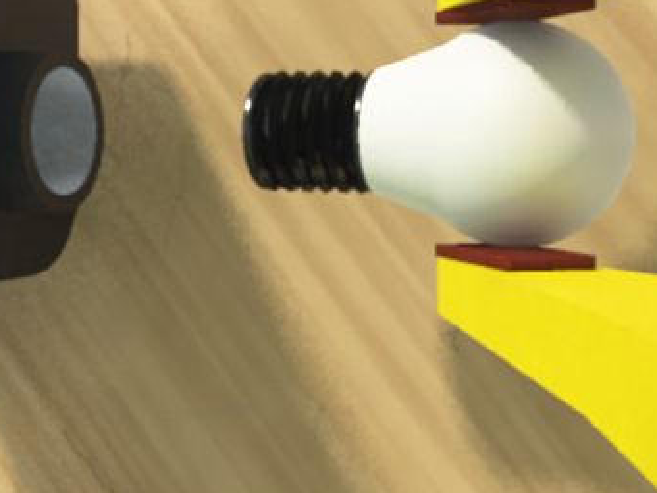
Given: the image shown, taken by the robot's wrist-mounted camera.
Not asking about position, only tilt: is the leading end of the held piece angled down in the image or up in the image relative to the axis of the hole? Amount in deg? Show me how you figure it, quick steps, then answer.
Leading end at (264, 131)
30 mm back along its center line: (523, 133)
If it were straight, that would be at (523, 130)
The difference has a component of 3.2 px down in the image
At about 9.37 px/mm, that's 3.2 / 9.37 = 0.3 mm
Its rear end leans asin(0.3 / 30) = 1° that way, so its leading end points up in the image
Answer: 1° up

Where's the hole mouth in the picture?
(65, 131)

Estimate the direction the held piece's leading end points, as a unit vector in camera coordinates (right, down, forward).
[-0.92, -0.01, 0.40]

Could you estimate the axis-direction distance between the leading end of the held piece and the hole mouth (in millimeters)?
26.1

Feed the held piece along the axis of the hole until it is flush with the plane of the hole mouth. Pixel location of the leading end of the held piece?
(67, 131)
